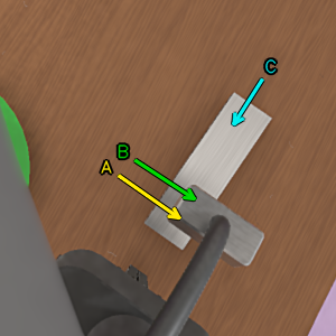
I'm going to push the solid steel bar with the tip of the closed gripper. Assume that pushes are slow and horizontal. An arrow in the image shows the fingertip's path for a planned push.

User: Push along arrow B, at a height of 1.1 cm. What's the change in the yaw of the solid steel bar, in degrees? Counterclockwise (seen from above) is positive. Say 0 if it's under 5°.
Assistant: 25
